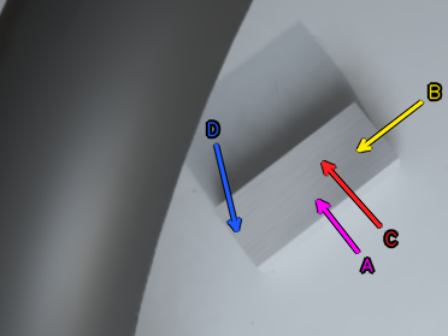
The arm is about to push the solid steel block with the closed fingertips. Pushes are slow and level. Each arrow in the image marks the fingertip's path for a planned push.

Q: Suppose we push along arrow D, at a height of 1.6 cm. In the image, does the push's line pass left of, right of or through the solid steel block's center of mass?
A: Left of it

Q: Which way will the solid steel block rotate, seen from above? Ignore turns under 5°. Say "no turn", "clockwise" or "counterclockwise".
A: counterclockwise
